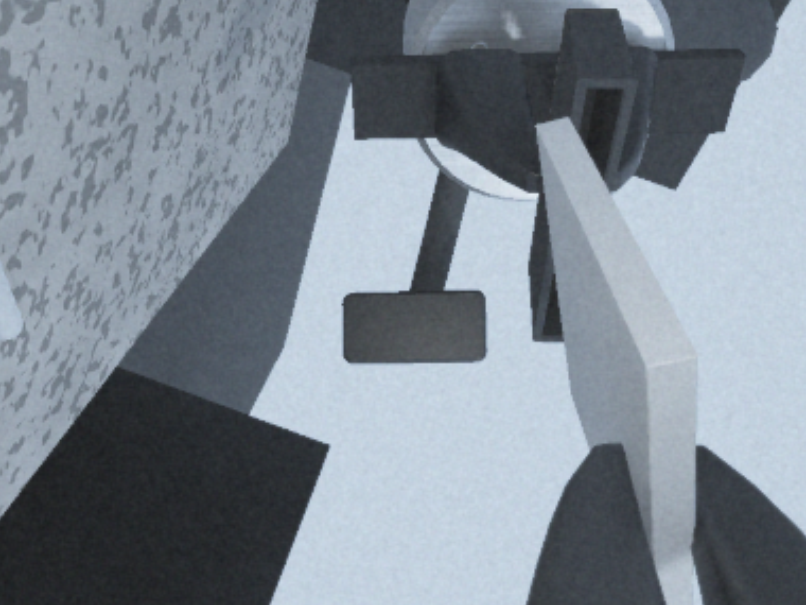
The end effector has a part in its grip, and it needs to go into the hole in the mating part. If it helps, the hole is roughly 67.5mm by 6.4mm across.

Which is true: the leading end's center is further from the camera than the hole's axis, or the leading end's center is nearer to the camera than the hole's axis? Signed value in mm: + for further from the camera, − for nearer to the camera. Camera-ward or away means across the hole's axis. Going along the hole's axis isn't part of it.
-3.1
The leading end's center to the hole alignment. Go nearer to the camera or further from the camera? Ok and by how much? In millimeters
Further, 3.1 mm
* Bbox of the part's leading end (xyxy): [535, 116, 595, 393]
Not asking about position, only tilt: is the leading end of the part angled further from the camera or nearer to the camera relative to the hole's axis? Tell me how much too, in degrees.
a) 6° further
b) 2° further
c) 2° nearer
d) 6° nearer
a
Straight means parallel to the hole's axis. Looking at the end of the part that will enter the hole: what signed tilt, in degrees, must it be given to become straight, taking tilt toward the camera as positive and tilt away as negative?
6°
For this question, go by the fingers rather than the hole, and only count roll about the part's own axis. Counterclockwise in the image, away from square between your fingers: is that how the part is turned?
Yes
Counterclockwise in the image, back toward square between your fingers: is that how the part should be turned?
No
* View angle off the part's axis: 40°
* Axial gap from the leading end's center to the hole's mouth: 15.0 mm
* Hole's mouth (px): [576, 232]
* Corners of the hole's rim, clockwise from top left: [587, 89], [624, 90], [568, 337], [542, 336]
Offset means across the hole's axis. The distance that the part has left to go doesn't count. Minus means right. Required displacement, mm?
-2.3 mm
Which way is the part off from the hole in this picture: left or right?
left
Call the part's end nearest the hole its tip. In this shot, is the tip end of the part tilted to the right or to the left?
It's tilted to the left.
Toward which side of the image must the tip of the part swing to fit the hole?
Right
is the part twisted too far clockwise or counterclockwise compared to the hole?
counterclockwise
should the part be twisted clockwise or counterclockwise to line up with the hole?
clockwise
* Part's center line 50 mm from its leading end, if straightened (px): [596, 512]
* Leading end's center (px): [569, 274]
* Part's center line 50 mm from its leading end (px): [653, 485]
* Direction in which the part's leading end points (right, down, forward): [-0.05, -0.63, 0.78]
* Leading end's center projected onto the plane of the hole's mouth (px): [563, 223]
